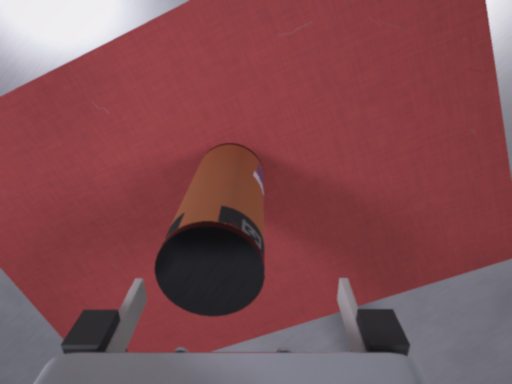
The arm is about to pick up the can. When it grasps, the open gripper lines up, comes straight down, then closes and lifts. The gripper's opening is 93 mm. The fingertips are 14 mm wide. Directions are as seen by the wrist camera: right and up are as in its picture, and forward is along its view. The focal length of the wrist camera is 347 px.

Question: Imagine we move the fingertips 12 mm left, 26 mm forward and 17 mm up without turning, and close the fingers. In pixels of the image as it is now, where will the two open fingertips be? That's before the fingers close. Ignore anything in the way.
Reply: (139, 245) and (305, 244)

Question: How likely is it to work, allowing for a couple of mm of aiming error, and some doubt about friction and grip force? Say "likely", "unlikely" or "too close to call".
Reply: likely
